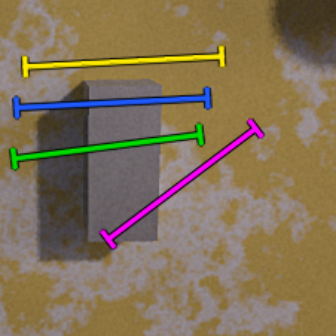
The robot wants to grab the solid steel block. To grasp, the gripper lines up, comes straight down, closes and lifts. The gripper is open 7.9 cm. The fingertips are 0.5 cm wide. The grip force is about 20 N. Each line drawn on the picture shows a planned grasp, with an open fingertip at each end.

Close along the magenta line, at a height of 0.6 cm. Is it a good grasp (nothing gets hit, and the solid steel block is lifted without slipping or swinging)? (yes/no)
no
